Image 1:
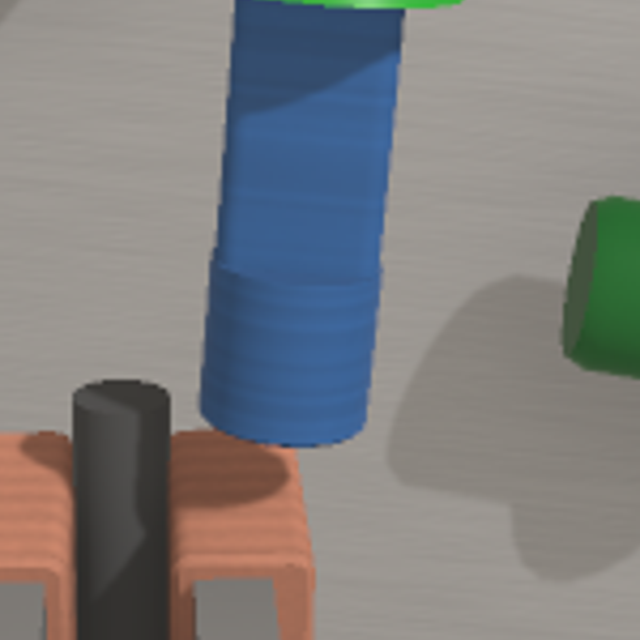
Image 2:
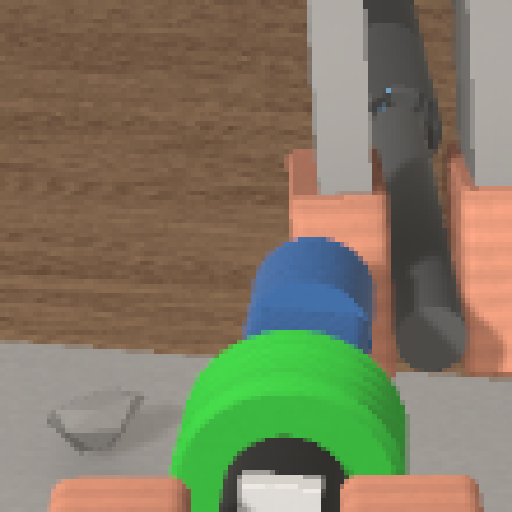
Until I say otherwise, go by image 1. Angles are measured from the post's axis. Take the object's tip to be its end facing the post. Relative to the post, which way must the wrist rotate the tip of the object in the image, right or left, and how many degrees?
Right, 4 degrees
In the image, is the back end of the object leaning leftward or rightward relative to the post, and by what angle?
Rightward, 4°
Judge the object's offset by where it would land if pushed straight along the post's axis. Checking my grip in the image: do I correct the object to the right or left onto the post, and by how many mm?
Left, 10.5 mm
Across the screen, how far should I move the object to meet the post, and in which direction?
10.5 mm to the left
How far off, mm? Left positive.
-10.5 mm
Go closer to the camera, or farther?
Farther.
